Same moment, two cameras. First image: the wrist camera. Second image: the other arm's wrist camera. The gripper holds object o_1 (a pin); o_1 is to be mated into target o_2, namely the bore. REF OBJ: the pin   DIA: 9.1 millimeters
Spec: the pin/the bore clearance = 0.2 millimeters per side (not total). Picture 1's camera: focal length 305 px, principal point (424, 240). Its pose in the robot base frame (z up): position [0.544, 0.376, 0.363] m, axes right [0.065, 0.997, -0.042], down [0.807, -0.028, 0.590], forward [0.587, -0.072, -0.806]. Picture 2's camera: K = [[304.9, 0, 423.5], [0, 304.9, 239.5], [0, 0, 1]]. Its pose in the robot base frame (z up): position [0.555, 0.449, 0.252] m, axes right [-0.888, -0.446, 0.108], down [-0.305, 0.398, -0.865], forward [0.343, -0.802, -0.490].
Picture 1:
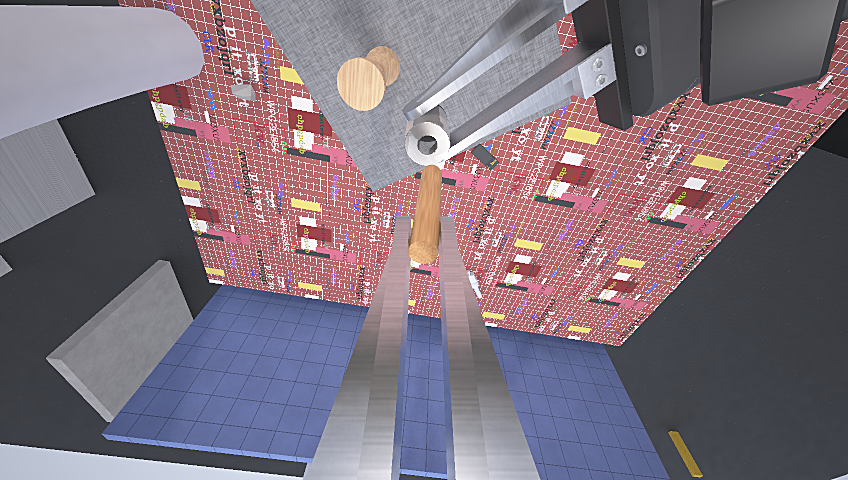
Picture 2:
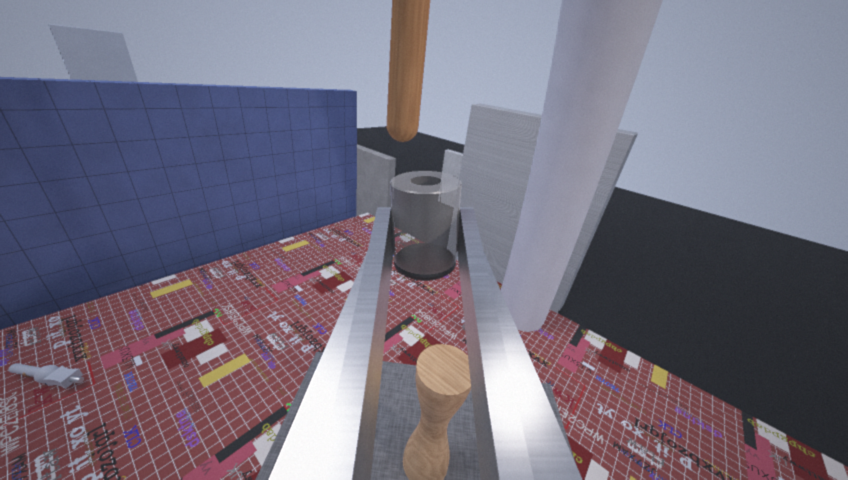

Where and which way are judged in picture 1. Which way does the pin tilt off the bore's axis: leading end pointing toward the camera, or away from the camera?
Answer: Away
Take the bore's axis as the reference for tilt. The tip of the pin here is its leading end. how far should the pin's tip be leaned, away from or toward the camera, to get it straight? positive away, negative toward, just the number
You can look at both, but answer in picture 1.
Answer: -4°
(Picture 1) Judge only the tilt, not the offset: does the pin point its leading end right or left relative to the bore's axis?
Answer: Right
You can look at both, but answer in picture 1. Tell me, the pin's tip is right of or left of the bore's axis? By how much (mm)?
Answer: Right, 2.0 mm
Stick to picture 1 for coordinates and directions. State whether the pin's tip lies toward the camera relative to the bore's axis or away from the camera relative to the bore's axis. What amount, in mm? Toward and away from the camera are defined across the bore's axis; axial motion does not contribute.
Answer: Away, 7.1 mm
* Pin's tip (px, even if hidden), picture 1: (432, 170)
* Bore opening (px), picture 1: (427, 145)
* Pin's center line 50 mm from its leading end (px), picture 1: (424, 236)
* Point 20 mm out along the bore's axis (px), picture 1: (427, 166)
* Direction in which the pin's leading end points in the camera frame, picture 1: [0.07, -0.60, 0.79]
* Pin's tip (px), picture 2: (401, 141)
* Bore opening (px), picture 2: (425, 180)
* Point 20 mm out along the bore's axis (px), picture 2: (426, 108)
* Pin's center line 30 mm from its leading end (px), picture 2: (410, 13)
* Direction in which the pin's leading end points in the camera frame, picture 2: [-0.11, 0.88, 0.46]
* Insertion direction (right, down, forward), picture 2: [-0.01, 0.88, 0.48]
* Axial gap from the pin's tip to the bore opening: 11.1 mm
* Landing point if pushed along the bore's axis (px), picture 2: (402, 178)
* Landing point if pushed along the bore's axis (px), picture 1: (431, 159)
